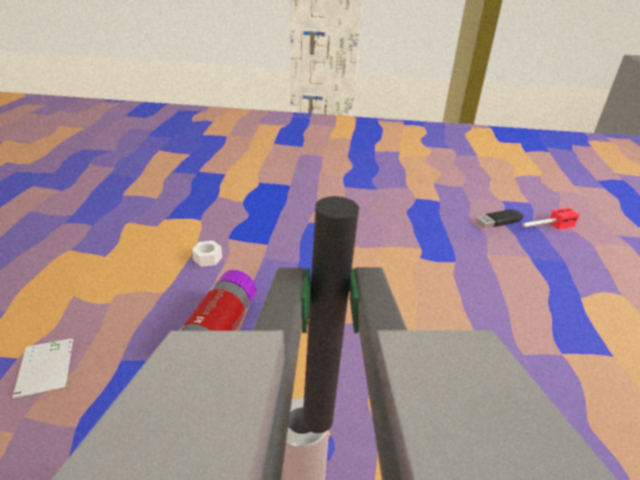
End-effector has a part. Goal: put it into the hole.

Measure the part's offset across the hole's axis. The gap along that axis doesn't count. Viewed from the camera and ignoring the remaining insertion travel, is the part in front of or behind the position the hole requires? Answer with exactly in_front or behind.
in_front
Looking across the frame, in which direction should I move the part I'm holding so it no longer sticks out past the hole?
To the left.
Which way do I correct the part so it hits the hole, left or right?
left
